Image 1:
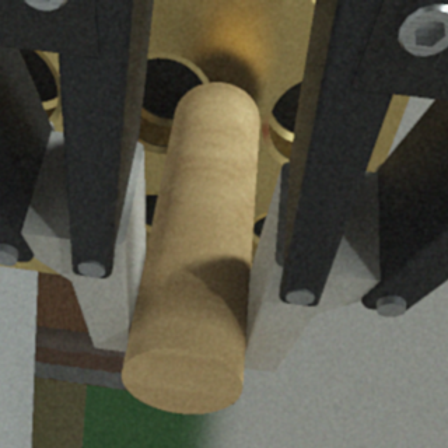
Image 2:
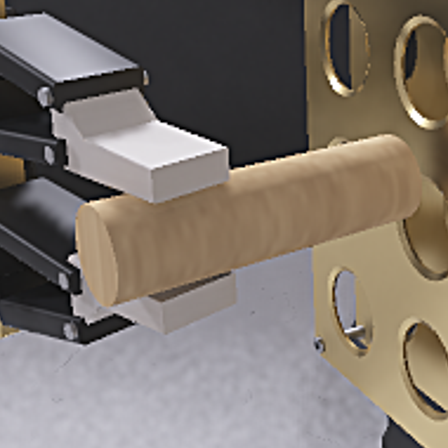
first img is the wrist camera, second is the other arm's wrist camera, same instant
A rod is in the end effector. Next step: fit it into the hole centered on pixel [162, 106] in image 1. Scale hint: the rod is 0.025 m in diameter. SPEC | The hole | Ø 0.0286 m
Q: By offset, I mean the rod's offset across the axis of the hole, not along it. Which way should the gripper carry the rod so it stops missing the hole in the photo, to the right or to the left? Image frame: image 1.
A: It should carry it to the left.
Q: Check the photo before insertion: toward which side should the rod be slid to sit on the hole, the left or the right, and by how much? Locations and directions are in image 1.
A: The left, 16.9 mm
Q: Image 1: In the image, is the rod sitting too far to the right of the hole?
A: Yes
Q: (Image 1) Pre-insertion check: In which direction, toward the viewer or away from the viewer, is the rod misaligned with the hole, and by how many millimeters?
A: Toward the viewer, 3.8 mm
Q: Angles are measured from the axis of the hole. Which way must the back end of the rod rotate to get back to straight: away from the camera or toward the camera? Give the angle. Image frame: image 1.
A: Toward the camera, 6°
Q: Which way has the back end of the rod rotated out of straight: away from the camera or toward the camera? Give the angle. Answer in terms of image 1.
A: Away from the camera, 6°
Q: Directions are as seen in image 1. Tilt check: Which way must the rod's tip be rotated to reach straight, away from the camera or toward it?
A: The tip must be rotated 6° away from the camera.
